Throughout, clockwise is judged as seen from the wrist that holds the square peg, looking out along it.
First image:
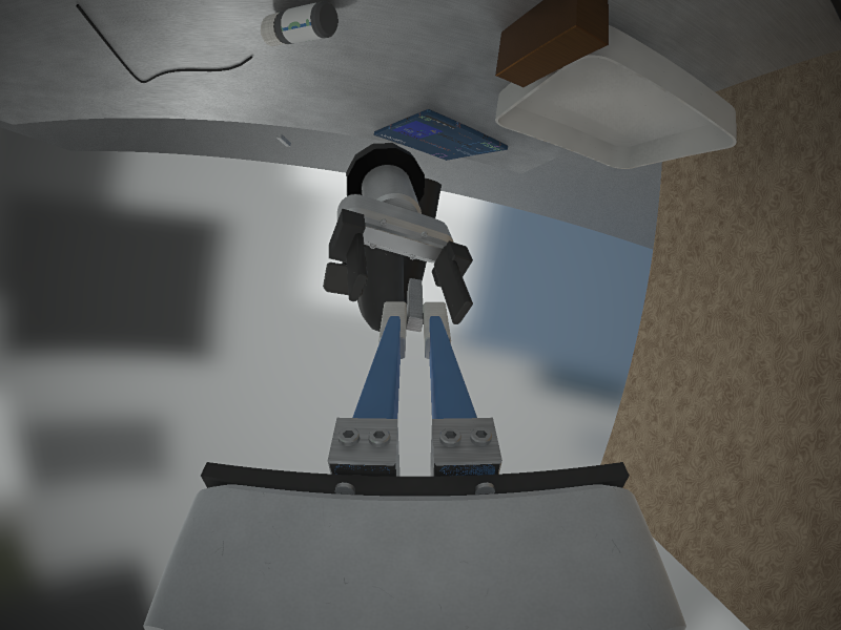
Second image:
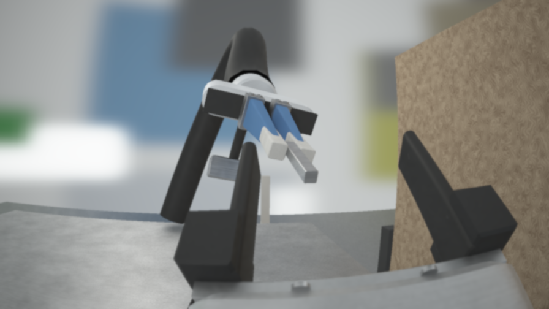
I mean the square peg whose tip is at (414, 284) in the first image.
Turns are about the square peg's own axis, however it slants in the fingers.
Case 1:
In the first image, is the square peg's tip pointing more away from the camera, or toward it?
Away
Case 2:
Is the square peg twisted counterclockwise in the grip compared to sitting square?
No
